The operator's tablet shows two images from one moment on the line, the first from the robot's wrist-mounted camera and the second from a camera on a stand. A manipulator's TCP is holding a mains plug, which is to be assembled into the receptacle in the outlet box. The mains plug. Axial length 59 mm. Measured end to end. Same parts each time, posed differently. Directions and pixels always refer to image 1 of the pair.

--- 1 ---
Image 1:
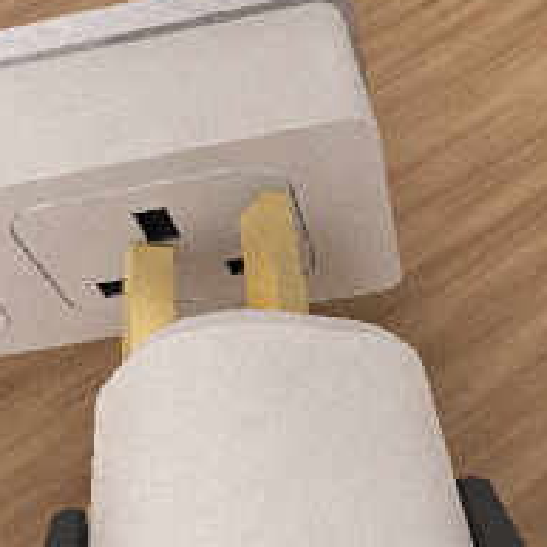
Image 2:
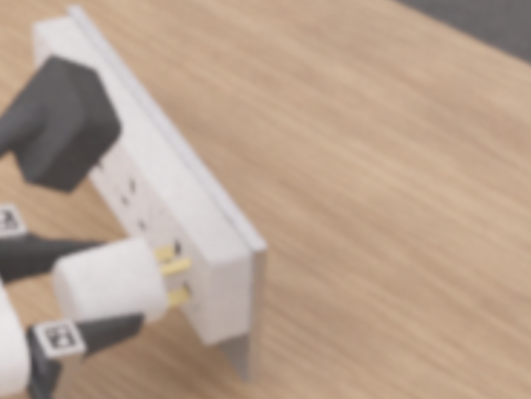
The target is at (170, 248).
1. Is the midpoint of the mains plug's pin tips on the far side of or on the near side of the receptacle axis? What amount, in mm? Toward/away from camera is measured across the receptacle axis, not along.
near side, 8.4 mm
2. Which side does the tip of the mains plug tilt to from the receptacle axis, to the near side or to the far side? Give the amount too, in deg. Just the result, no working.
near side, 1°
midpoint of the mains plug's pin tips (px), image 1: (240, 228)

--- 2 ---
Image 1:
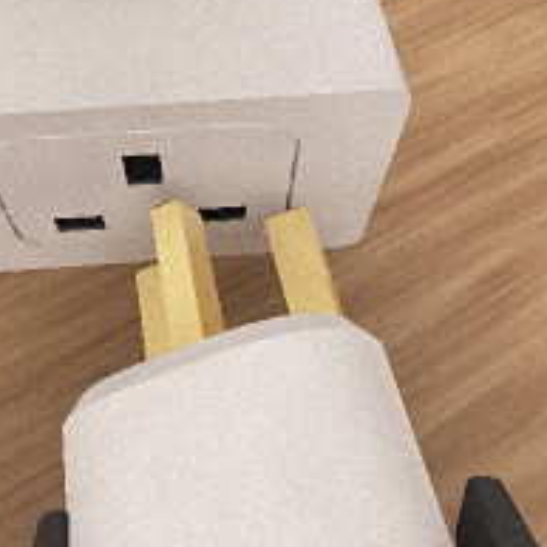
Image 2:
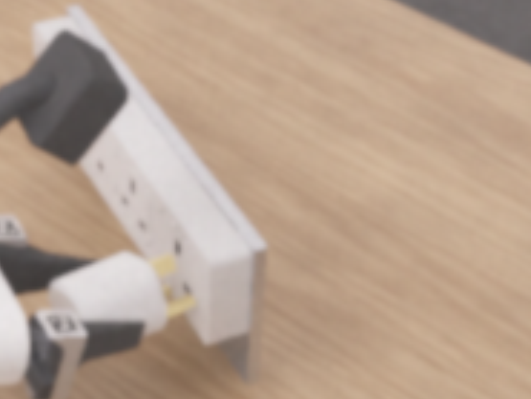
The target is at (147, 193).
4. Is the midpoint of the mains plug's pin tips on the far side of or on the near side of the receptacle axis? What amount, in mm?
far side, 2.4 mm
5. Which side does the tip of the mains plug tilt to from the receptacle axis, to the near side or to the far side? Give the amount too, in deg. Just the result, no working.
0°
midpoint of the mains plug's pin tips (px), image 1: (197, 224)

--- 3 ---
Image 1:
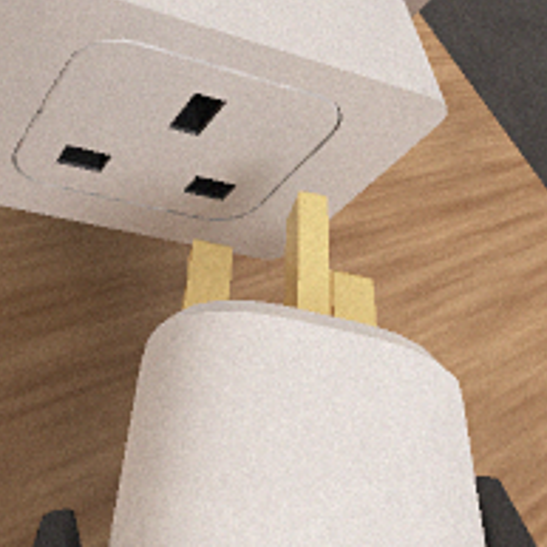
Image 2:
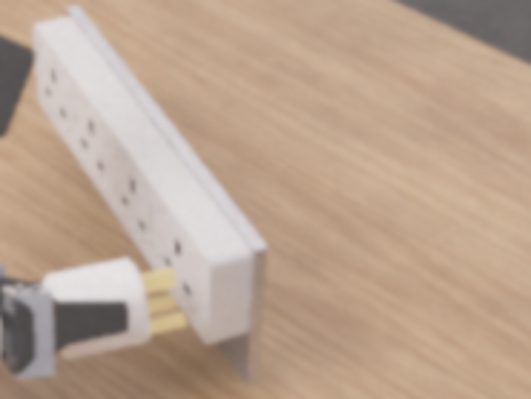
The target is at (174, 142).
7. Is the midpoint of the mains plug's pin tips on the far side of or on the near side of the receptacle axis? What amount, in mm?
far side, 10.7 mm
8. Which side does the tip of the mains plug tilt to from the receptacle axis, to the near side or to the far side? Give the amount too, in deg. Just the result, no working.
far side, 2°
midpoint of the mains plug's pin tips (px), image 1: (294, 232)

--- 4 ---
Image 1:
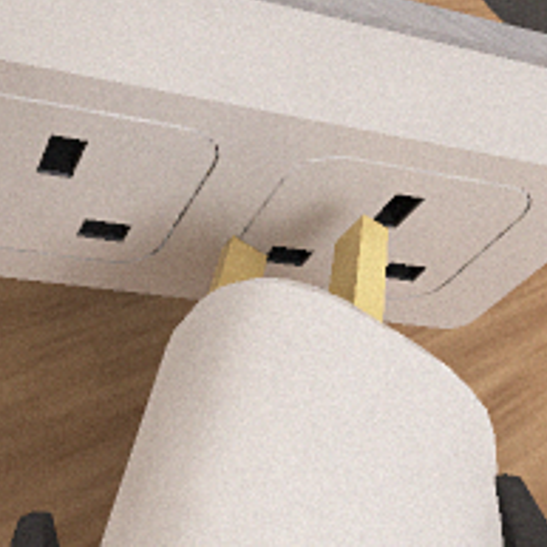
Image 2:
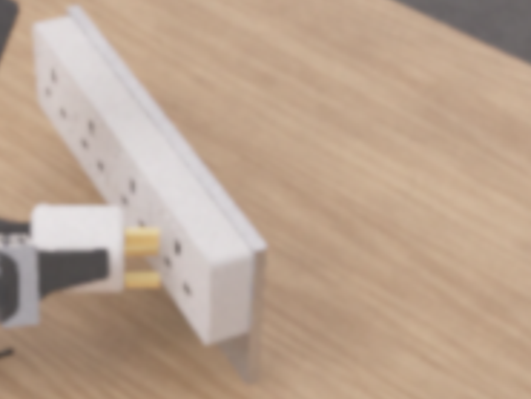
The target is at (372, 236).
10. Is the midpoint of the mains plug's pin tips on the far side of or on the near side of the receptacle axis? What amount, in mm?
near side, 6.8 mm
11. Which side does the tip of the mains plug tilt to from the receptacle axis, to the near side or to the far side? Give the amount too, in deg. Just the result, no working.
far side, 14°
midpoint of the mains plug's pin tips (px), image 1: (335, 257)

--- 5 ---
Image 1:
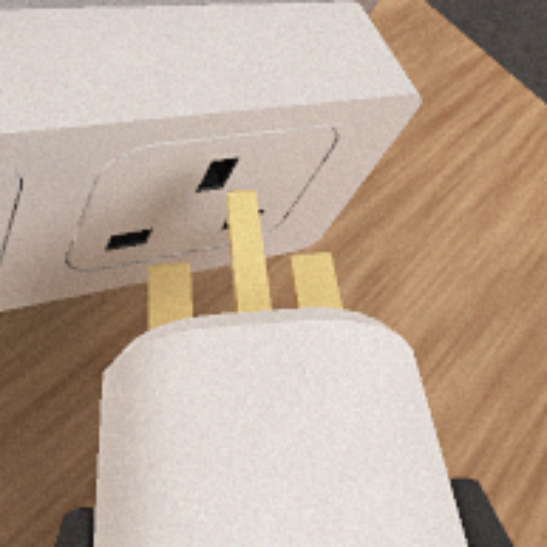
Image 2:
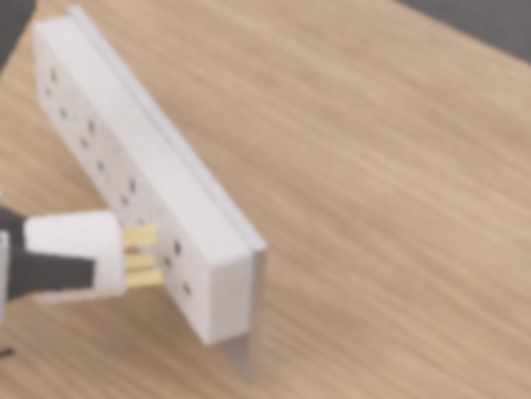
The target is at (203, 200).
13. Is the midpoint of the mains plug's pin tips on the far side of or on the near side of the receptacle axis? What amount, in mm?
near side, 9.4 mm
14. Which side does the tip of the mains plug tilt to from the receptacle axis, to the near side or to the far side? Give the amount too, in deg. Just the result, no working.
far side, 7°
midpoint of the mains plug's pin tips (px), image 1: (240, 231)

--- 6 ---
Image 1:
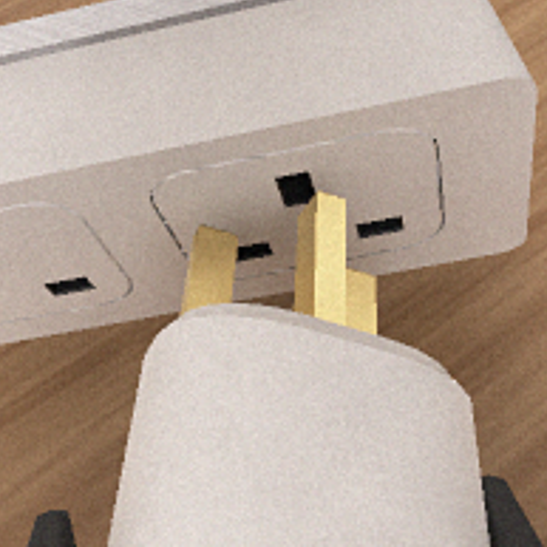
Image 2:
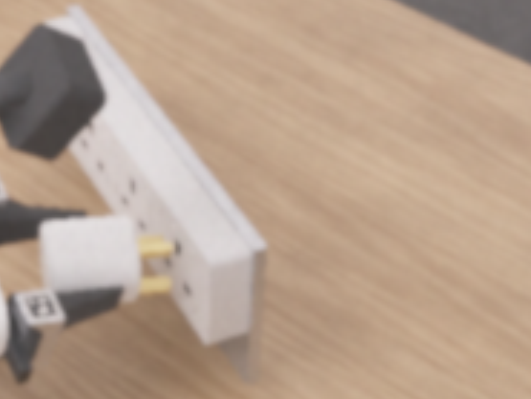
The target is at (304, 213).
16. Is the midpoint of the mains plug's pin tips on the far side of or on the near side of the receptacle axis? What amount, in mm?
near side, 4.6 mm
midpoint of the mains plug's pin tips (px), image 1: (303, 227)
